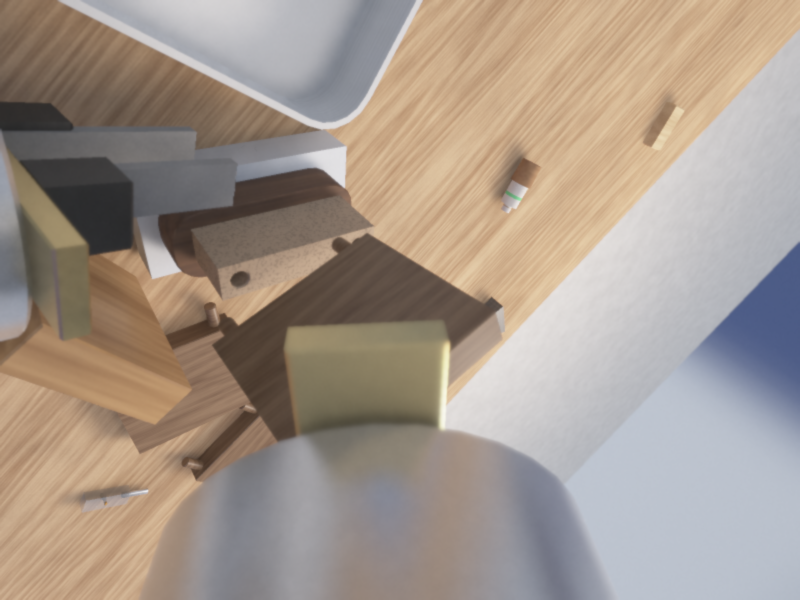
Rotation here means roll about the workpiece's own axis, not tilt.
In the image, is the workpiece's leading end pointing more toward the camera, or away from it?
away

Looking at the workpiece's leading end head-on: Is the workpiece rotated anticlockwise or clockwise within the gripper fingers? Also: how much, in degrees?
21.6 deg clockwise
